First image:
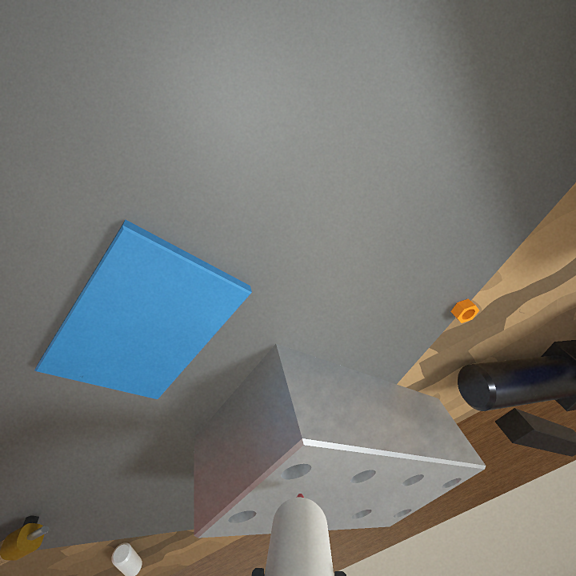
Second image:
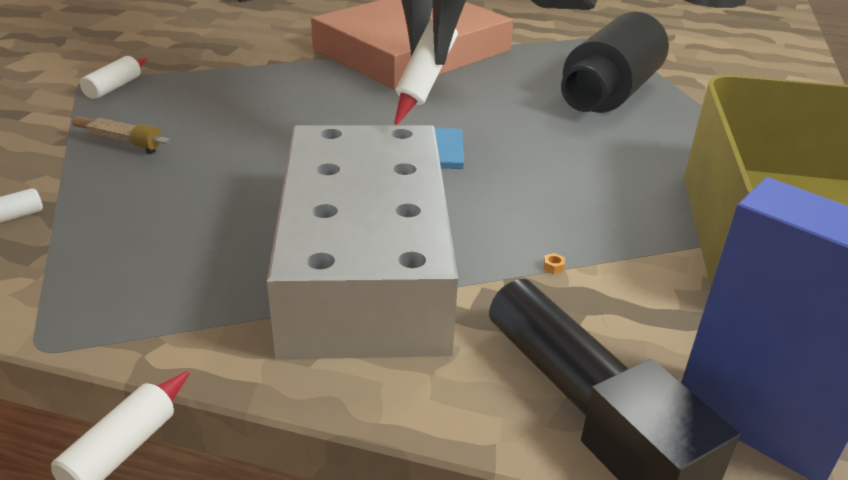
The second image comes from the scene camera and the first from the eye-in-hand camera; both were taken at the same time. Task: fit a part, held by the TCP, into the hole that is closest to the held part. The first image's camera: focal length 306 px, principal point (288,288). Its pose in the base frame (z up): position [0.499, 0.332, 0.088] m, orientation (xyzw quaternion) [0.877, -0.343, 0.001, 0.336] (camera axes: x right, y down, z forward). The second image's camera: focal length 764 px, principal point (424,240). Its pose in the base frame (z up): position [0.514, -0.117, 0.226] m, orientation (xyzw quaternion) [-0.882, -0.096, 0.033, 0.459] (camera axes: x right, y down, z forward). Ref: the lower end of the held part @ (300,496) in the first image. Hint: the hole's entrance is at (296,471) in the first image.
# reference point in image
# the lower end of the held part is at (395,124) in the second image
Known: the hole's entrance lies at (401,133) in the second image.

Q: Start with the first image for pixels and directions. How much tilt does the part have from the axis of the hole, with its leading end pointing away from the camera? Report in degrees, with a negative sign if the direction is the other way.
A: +47
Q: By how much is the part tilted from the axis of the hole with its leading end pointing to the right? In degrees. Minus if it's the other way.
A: +7
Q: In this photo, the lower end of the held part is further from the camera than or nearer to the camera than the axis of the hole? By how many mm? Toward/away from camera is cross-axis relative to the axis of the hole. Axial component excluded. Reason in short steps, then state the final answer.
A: The first image: leading end at (300,496), hole at (296,471)
The second image: leading end at (395,124), hole at (401,133)
Let g be the gap along the axis, d the offset away from the first image's camera, and s the offset to the right in the first image
s ≈ -0.6 mm
In the first image it looks 7.5 mm out along the axis: 0.94 g + 0.35 d = 7.5
In the second image it looks -3.3 mm across the axis (right is positive): -0.7 d + 0.72 s = -3.3
Solving: g = 6.5 mm, d = 4.1 mm
So: 4.1 mm further
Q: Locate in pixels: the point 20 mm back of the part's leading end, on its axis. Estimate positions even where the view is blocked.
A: (299,534)
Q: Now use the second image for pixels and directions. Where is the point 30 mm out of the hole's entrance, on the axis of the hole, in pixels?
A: (402,79)
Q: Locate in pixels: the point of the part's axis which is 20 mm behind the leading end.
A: (412,90)
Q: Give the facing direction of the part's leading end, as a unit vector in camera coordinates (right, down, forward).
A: [-0.43, 0.89, -0.13]
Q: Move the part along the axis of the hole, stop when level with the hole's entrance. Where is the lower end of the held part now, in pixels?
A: (395,135)
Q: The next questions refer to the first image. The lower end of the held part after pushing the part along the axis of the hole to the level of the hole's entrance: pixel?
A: (295,476)
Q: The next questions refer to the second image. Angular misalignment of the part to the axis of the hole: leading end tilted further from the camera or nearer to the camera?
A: Nearer
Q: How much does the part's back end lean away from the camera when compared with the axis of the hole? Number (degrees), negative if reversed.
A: +42
